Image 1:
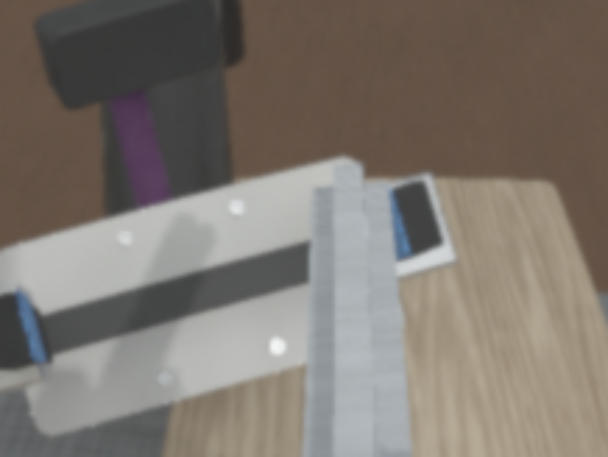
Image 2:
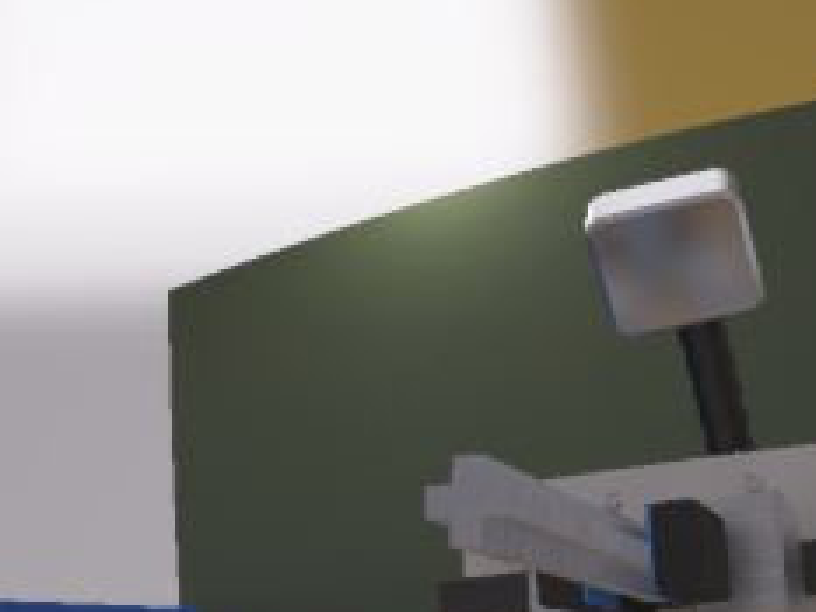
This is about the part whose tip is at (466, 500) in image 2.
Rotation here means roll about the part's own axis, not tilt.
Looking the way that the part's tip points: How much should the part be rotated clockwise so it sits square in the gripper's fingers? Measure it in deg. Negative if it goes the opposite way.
6
